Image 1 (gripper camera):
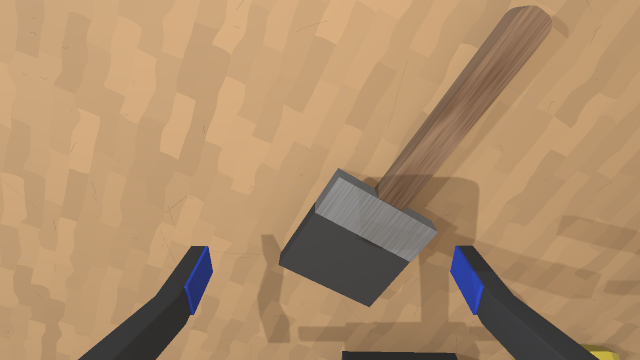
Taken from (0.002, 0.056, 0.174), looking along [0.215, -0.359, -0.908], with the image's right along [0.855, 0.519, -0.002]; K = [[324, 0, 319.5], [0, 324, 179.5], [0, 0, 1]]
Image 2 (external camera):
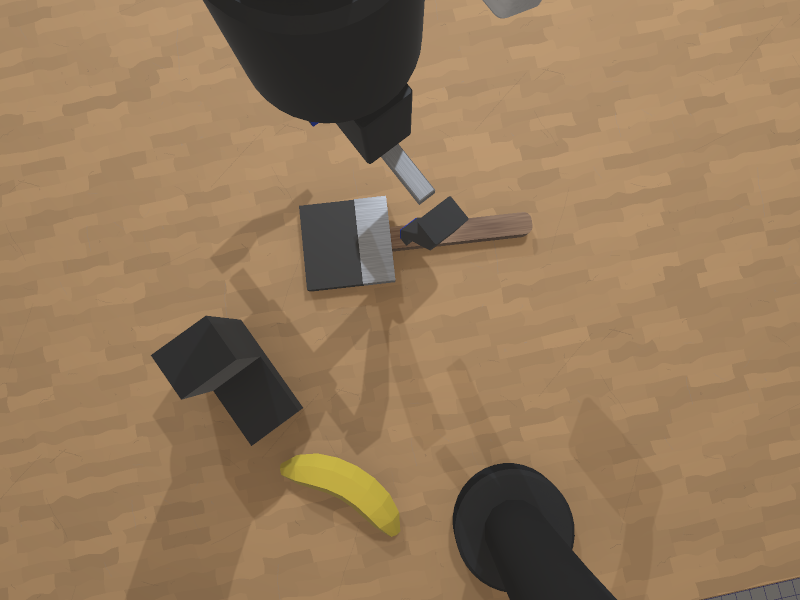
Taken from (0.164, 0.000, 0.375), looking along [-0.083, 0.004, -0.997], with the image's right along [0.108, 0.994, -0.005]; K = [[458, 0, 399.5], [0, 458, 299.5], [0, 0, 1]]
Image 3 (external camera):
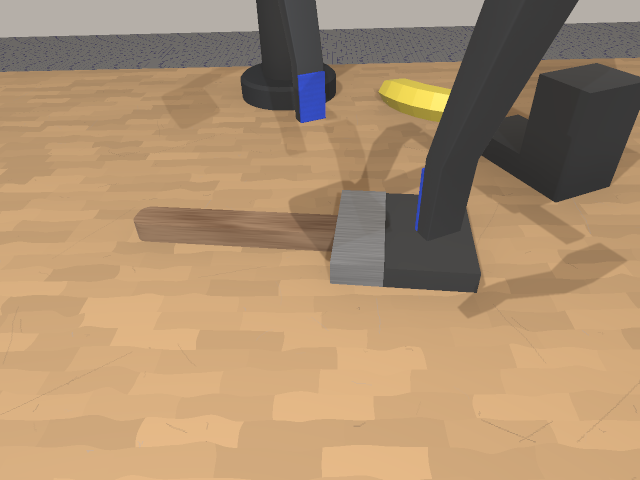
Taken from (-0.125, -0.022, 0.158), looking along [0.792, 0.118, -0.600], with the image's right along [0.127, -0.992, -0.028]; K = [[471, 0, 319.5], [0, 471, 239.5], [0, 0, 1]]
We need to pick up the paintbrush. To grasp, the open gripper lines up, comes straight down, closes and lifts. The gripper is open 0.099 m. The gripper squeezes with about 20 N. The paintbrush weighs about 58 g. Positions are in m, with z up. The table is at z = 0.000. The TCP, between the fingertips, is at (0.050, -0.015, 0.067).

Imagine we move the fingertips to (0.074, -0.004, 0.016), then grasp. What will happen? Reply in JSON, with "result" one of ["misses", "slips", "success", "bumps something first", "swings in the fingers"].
{"result": "misses"}

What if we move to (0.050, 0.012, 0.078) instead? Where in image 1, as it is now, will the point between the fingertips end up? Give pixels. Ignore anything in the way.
(372, 226)

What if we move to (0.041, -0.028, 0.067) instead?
(297, 272)

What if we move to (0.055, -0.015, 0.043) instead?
(338, 231)

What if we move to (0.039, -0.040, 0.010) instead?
(290, 220)
